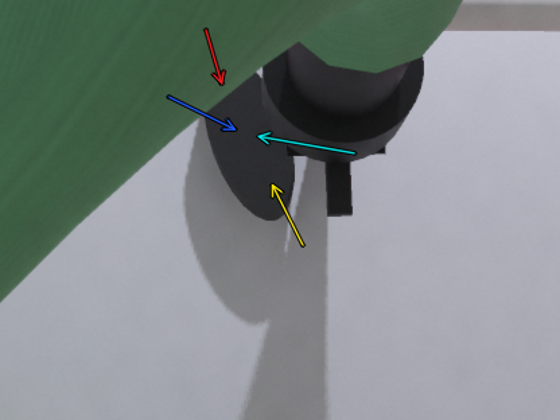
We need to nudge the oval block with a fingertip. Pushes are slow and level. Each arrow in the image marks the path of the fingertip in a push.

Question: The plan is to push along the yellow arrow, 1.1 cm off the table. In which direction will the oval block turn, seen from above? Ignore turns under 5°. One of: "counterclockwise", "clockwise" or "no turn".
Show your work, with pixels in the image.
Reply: The push goes from [303, 245] to [272, 185].
In the image, it goes mostly up.
The center of mass is at [247, 137].
The push's line passes through the center of mass.
Pushing up, through the center of mass, slides it with almost no turn.
Answer: no turn
